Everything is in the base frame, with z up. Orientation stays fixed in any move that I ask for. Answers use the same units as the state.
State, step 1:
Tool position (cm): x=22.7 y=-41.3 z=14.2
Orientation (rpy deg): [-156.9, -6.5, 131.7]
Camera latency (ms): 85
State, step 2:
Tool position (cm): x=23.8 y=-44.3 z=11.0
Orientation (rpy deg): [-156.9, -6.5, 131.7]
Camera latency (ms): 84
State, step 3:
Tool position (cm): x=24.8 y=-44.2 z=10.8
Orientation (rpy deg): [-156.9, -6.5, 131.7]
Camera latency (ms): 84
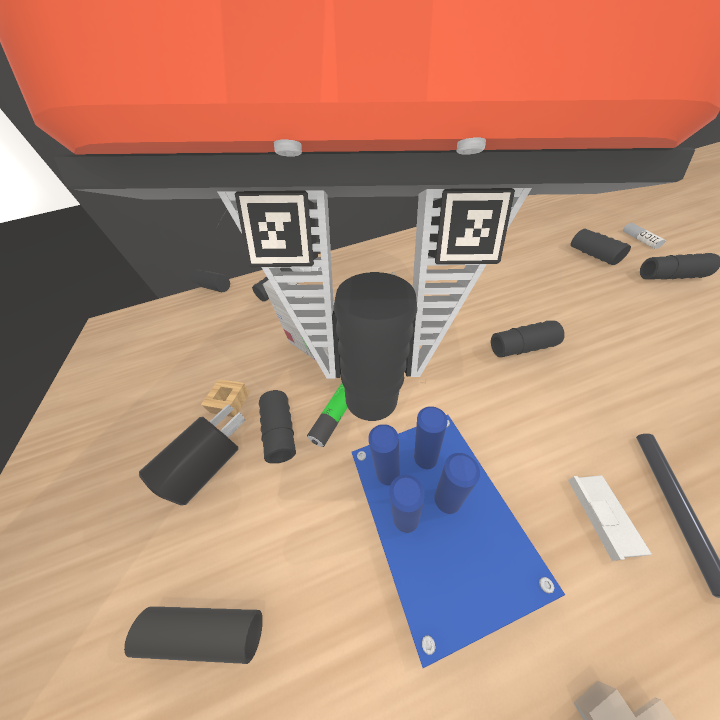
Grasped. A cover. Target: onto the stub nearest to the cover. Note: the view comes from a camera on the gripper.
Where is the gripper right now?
x=24.8 y=-44.2 z=10.8
